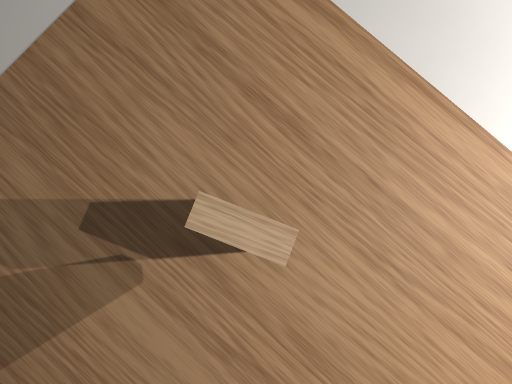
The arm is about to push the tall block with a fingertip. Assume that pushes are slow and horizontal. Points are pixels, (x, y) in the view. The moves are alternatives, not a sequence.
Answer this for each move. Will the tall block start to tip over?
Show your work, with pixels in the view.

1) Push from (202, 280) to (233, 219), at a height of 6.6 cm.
Center of mass: (244, 225)
The push is 6.6 cm up, and the edge of the base is 1.3 cm past the center of mass.
Tipping takes table friction over about 0.2, and most tables have more.
Answer: Yes.

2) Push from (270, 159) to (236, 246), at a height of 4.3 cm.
Center of mass: (244, 225)
The push is 4.3 cm up, and the edge of the base is 1.1 cm past the center of mass.
Tipping takes table friction over about 0.3, and most tables have more.
Answer: Yes.

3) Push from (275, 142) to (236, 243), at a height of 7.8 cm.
Center of mass: (244, 225)
The push is 7.8 cm up, and the edge of the base is 1.1 cm past the center of mass.
Tipping takes table friction over about 0.1, and most tables have more.
Answer: Yes.
